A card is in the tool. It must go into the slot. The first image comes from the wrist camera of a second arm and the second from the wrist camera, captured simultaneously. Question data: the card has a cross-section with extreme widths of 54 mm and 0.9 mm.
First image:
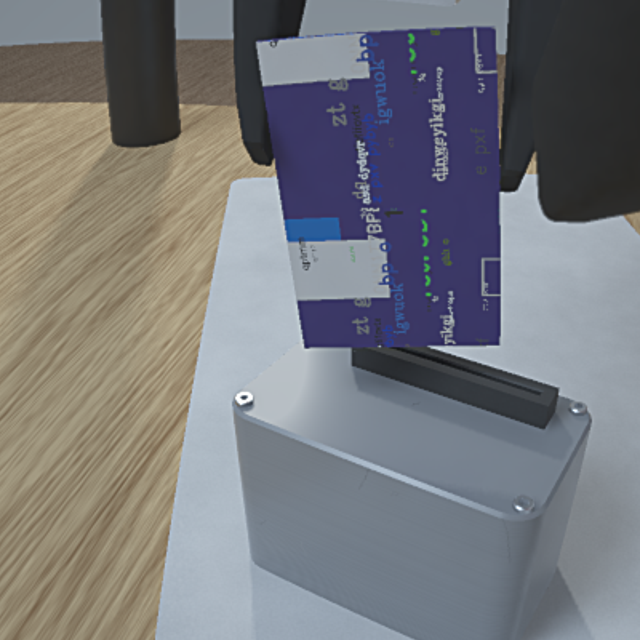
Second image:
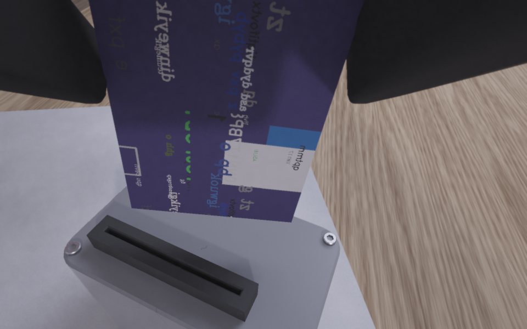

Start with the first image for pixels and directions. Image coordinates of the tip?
(401, 346)
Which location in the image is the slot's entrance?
(452, 364)
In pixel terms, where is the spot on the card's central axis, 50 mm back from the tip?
(387, 176)
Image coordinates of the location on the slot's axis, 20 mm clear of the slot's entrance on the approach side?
(457, 305)
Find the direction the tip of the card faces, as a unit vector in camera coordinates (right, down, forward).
[0.10, 0.80, 0.59]
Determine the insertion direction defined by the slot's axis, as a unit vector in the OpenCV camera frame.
[0.00, 0.83, 0.56]
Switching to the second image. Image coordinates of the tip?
(213, 214)
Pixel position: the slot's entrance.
(169, 258)
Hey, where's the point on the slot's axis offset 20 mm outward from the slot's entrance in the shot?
(158, 225)
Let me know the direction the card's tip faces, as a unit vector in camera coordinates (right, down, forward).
[-0.16, 0.74, 0.66]
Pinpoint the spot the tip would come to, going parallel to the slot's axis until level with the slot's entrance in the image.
(215, 233)
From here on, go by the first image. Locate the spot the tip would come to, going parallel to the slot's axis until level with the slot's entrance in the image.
(399, 381)
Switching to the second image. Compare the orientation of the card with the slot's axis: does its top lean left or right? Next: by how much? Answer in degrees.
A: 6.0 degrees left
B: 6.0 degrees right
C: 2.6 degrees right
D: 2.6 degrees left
B
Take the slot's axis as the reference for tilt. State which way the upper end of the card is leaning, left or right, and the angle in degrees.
Right, 6.0 degrees
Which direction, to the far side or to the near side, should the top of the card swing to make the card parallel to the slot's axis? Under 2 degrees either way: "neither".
neither
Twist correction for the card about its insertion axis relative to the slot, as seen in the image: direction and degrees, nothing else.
clockwise 23.9°
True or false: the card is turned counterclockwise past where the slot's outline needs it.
True
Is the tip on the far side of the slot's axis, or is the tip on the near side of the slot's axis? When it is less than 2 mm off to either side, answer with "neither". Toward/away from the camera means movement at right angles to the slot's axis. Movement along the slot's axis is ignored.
Far side
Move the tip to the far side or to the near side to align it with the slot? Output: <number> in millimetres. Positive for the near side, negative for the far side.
4.9
